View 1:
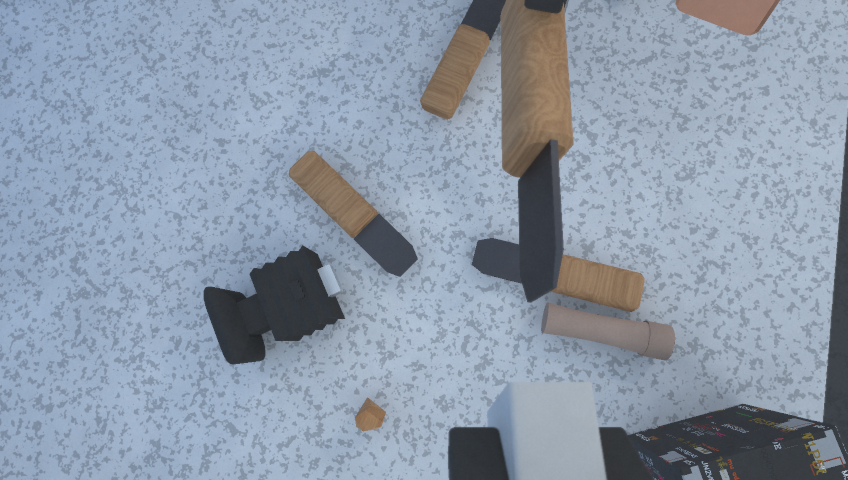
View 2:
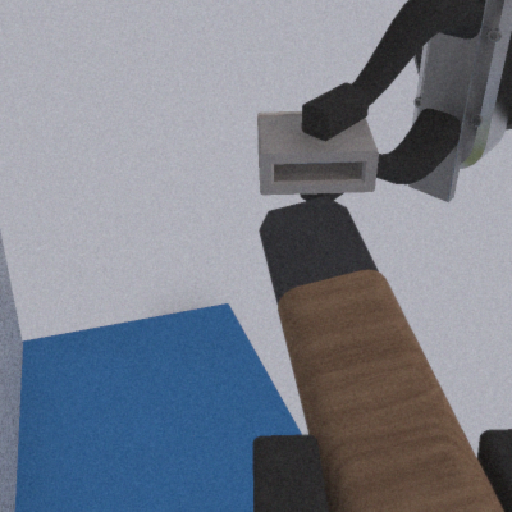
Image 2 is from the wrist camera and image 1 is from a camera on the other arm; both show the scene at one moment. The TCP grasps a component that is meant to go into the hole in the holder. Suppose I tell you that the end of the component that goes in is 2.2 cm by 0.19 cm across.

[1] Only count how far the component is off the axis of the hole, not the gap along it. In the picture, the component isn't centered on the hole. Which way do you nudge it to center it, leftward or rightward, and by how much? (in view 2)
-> Rightward, 7.0 mm
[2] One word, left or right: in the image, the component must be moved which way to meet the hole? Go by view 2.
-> right
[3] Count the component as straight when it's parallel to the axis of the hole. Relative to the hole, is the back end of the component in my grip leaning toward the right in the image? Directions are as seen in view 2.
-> Yes
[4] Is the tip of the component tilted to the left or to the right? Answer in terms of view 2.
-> The tip is tilted to the left.
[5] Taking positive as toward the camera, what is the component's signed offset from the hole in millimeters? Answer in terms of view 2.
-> +7.8 mm
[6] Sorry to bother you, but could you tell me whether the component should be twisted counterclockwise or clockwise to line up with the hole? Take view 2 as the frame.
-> Clockwise
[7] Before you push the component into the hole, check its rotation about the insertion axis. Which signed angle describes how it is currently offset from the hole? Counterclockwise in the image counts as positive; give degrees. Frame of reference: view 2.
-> +11°
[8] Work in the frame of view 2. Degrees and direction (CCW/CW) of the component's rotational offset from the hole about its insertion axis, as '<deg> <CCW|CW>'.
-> 11 CCW
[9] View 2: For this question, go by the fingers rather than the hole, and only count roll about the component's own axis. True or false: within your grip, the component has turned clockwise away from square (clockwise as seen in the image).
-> False
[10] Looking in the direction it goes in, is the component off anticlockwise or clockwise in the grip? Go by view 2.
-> anticlockwise
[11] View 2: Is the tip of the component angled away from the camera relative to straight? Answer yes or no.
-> yes
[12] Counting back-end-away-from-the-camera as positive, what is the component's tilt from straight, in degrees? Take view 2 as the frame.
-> -2 degrees
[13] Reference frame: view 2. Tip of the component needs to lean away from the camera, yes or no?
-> No
